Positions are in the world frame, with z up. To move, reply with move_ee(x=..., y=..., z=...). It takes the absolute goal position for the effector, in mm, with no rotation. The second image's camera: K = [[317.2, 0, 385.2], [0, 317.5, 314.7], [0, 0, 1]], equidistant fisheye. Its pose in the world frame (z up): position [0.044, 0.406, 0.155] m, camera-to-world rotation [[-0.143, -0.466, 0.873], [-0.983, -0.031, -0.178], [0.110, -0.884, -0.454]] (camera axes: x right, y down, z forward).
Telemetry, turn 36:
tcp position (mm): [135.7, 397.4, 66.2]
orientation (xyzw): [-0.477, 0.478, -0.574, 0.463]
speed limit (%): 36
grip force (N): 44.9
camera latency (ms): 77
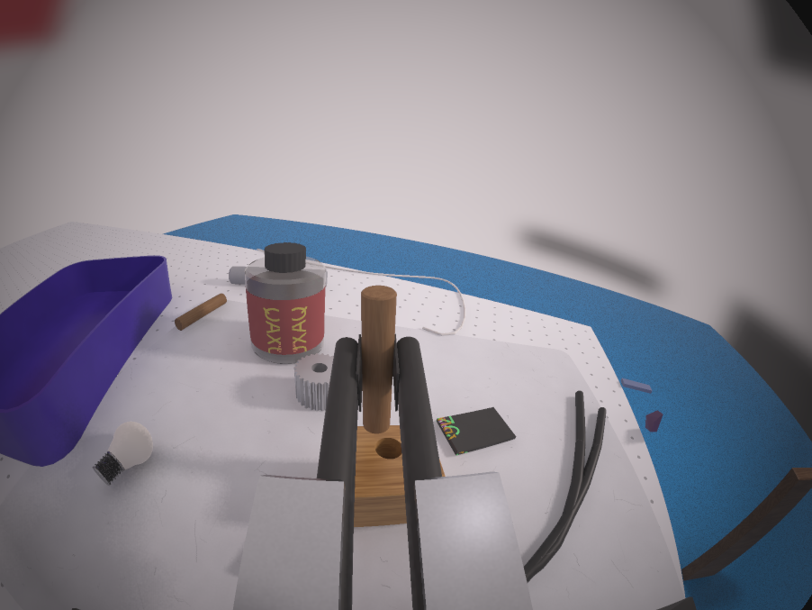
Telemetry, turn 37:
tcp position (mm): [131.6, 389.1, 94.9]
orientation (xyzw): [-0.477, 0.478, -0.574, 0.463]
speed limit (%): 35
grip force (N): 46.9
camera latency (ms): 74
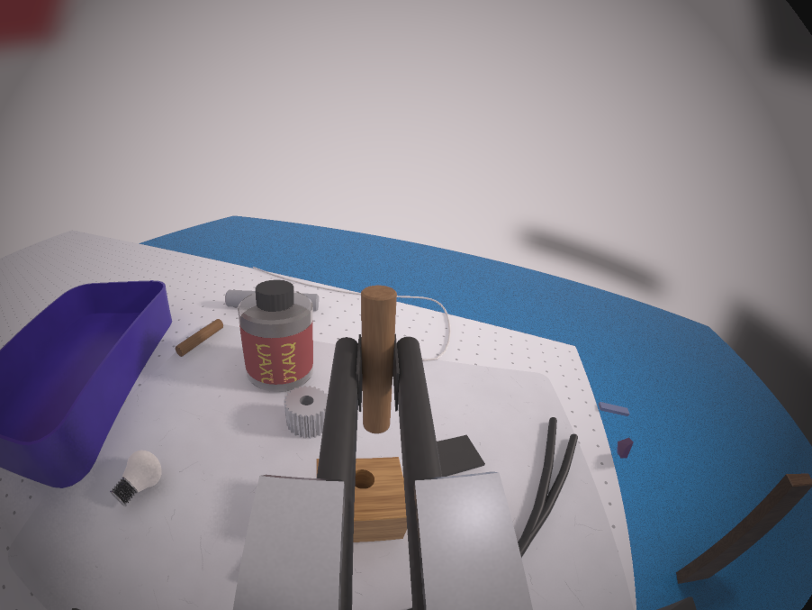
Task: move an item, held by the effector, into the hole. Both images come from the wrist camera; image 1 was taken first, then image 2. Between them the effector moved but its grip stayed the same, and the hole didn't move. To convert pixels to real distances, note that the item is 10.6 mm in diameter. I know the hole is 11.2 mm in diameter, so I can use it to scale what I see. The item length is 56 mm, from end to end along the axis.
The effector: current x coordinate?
131.6 mm
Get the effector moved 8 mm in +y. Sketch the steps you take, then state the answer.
Now at [131.6, 389.1, 94.9]
Move by [0.0, 8.0, 0.0]
x: 131.6 + 0.0 = 131.6
y: 389.1 + 8.0 = 397.1
z: 94.9 + 0.0 = 94.9
Answer: move_ee(x=131.6, y=397.1, z=94.9)
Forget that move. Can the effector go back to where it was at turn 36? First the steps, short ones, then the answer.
Now at [131.6, 389.1, 94.9]
Move by [4.1, 8.3, -28.7]
x: 131.6 + 4.1 = 135.7
y: 389.1 + 8.3 = 397.4
z: 94.9 - 28.7 = 66.2
Answer: move_ee(x=135.7, y=397.4, z=66.2)
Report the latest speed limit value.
35%
